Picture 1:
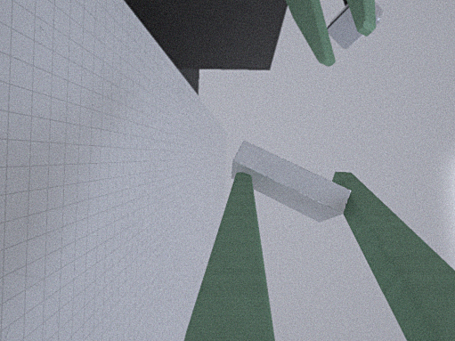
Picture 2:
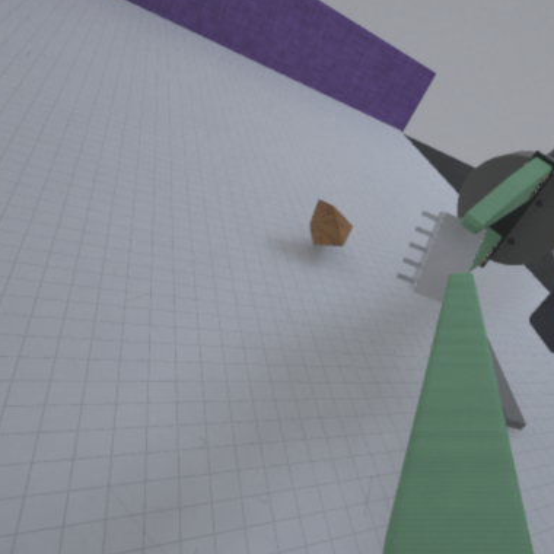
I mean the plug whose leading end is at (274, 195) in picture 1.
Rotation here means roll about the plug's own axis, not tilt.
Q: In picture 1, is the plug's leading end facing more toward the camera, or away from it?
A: Away

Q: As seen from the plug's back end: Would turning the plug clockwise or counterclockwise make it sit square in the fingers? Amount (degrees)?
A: Counterclockwise, 28°
